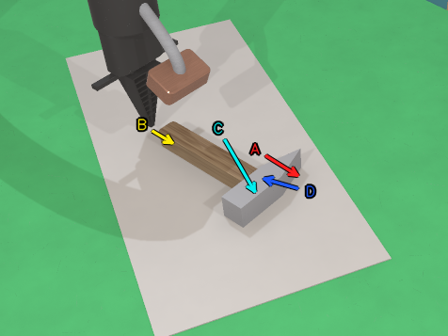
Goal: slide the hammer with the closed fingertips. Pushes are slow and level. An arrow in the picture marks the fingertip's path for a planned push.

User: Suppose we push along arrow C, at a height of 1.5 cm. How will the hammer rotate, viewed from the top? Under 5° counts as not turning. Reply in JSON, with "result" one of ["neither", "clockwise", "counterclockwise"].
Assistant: {"result": "counterclockwise"}
